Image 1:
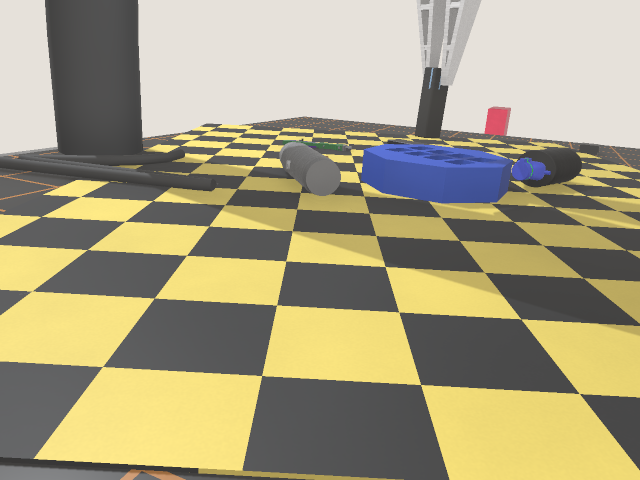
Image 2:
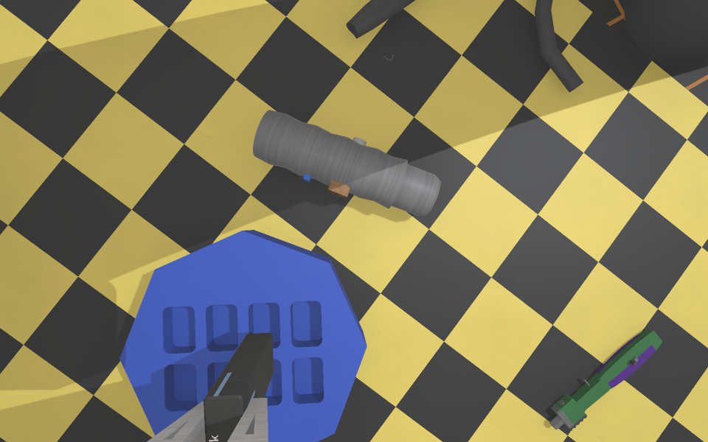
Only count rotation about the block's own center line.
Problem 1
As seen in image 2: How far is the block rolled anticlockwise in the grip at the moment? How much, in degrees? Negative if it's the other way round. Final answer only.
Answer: 0
